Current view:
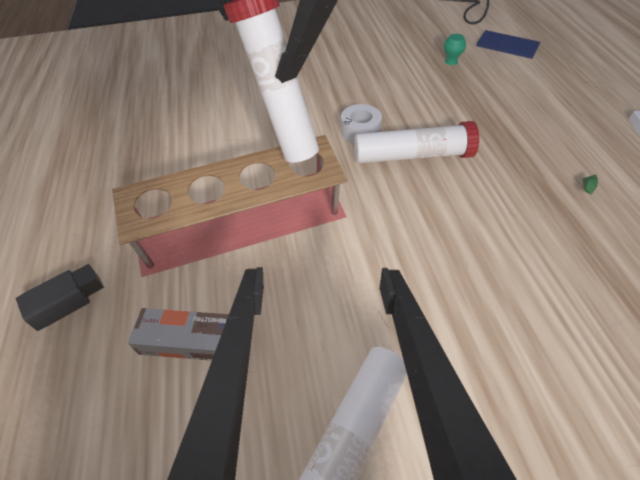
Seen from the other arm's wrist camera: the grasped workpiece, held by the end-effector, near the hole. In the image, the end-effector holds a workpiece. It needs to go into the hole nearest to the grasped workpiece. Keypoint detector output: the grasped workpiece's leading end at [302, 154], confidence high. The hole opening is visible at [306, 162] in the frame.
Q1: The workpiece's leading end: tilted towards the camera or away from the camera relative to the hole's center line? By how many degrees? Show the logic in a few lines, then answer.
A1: If it were straight, the workpiece would be seen about 42° from end-on
It's seen about 68° from end-on
Its back end leans 68 - 42 = 26° away from the camera, so its leading end points towards the camera
Final answer: towards, 26 deg

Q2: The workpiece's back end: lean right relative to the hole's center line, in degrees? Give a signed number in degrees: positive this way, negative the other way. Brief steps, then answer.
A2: Leading end at [302, 154]
50 mm back along its center line: [275, 76]
If it were straight, that would be at [299, 91]
The difference has a component of 24.3 px left
At about 1.81 px/mm, that's 24.3 / 1.81 = 13.4 mm
Its back end leans asin(13.4 / 50) = 16° that way, so its leading end points right
Final answer: -16

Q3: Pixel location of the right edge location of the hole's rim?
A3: [323, 162]

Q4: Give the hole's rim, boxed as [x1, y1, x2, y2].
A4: [288, 149, 323, 176]

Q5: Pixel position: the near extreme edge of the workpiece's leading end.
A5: [300, 161]

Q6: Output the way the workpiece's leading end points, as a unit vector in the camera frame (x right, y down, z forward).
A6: [0.28, 0.79, 0.55]

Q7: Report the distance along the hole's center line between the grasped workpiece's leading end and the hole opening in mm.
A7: 9.9 mm

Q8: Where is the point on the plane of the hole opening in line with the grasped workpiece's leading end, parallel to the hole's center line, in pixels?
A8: [302, 165]
